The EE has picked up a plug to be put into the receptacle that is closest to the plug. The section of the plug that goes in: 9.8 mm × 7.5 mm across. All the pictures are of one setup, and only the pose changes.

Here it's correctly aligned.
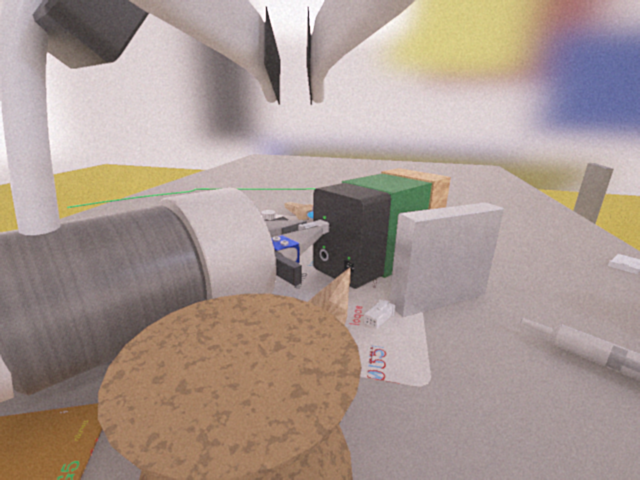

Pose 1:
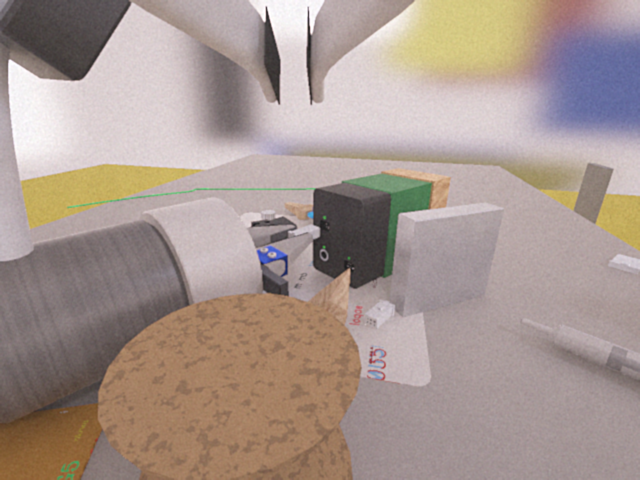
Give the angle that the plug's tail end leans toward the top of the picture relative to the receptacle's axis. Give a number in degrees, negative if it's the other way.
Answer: -3.8
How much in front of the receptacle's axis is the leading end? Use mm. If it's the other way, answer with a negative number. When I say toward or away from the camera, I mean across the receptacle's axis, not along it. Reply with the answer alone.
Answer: -0.5
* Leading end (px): (315, 230)
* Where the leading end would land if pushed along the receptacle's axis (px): (324, 227)
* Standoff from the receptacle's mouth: 9.9 mm

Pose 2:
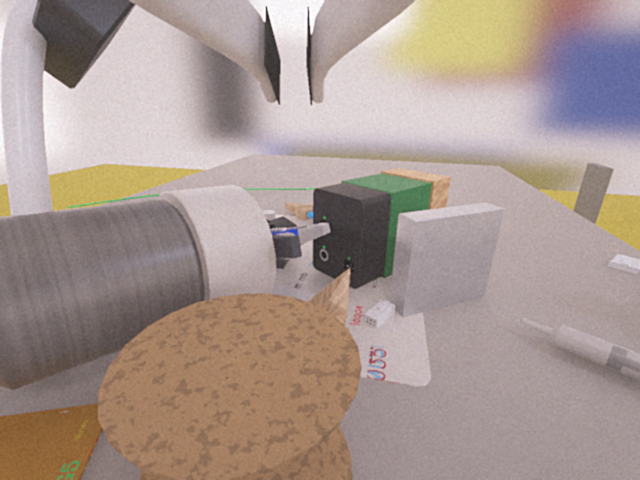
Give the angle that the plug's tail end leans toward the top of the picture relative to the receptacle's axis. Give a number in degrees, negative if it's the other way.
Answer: -3.3
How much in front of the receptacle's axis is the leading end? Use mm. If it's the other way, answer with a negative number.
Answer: 2.8
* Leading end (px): (325, 227)
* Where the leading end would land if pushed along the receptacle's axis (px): (327, 226)
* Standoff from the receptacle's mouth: 2.5 mm

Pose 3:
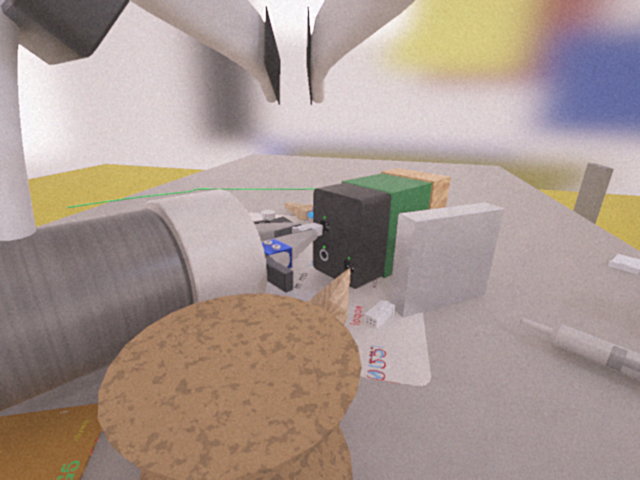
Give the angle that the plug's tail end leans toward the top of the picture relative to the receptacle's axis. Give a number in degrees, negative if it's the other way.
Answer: 0.2
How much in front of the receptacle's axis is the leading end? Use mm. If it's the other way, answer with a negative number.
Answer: 1.3
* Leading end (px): (317, 228)
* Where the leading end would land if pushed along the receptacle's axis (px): (325, 226)
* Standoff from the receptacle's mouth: 8.8 mm

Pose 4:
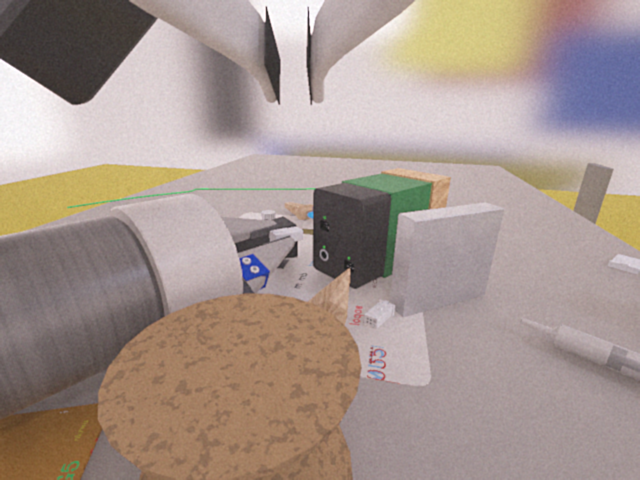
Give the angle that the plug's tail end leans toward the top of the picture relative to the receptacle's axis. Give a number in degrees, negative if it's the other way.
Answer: 5.2
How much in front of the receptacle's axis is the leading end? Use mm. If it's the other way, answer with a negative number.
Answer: 0.0
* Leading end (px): (300, 233)
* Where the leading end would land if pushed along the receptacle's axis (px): (324, 225)
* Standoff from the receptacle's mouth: 24.7 mm

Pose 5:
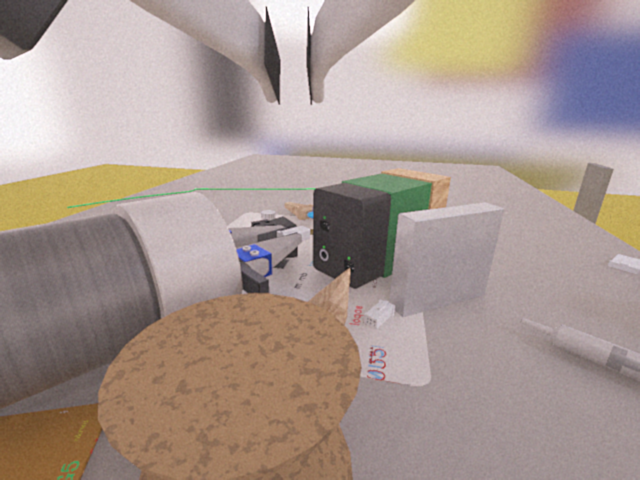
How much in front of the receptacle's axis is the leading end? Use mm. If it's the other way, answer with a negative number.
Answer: 5.4
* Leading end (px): (305, 232)
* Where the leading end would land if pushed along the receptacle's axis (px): (329, 225)
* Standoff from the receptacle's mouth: 23.4 mm

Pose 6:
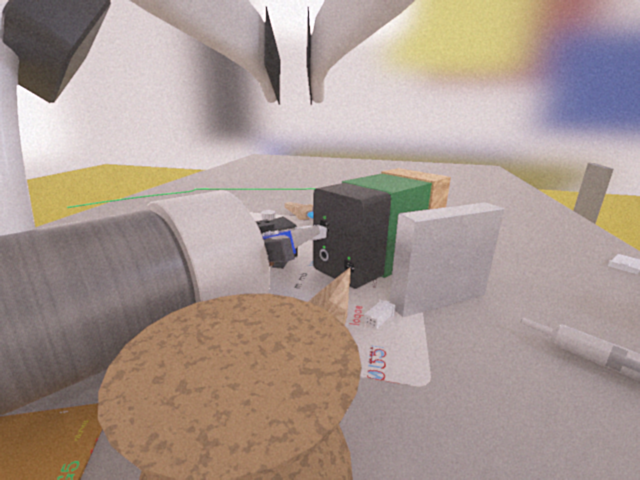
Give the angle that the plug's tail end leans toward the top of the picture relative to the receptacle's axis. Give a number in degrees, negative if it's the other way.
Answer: 5.7
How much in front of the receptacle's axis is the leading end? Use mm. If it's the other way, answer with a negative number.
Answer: 5.1
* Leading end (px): (321, 231)
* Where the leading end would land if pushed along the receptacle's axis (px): (330, 228)
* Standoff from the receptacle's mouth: 8.7 mm

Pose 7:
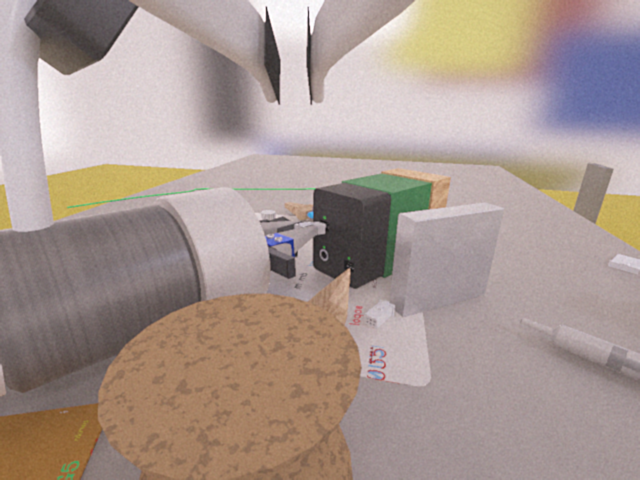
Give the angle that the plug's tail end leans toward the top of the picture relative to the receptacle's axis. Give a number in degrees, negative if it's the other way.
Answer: 6.9
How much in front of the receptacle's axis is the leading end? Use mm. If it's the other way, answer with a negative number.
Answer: -1.8
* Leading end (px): (321, 227)
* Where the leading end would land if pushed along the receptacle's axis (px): (323, 227)
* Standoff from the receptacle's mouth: 2.2 mm
